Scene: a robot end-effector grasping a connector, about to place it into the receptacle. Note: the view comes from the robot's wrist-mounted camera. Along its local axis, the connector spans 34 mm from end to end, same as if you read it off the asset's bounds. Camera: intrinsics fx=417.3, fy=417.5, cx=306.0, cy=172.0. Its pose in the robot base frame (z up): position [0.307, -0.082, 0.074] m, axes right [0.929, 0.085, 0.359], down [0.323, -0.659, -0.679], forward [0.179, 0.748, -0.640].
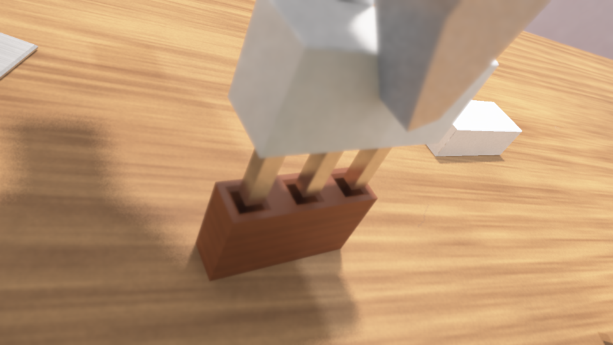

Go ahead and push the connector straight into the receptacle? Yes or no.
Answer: Yes. It's lined up and straight, so guide it straight in.

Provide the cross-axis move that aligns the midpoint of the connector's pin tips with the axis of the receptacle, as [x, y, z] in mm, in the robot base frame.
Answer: [-0.3, 0.5, 0.0]

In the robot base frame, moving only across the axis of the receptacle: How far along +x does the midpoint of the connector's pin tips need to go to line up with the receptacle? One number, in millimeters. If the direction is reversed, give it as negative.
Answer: -0.3

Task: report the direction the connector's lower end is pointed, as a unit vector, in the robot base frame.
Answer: [0.00, 0.00, -1.00]

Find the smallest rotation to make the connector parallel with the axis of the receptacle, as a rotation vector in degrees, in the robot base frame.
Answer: [0, 0, 0]

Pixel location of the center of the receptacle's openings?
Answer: (303, 190)

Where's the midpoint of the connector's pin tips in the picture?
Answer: (306, 188)

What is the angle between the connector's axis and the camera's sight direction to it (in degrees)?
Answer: 48.2°

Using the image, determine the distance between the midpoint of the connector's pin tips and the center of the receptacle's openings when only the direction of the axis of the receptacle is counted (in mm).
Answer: 1.2 mm

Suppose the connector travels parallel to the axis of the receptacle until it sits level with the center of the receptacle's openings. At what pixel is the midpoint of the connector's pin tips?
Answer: (304, 193)

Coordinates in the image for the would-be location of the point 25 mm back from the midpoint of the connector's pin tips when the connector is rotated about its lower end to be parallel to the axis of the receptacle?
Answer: (364, 83)

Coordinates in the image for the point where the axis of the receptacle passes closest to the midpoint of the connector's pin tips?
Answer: (305, 186)
